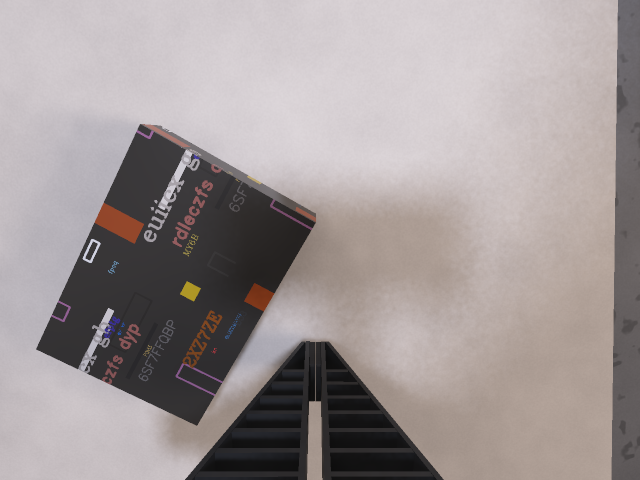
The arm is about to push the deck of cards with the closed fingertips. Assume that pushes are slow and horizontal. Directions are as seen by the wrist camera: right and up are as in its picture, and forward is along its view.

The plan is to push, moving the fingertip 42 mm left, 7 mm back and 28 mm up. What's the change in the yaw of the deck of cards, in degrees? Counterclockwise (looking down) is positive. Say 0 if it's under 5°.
0

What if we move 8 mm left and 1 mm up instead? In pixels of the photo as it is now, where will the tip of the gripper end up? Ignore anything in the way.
(295, 356)

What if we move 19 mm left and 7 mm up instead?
(265, 339)

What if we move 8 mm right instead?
(334, 358)

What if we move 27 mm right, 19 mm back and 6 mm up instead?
(392, 357)
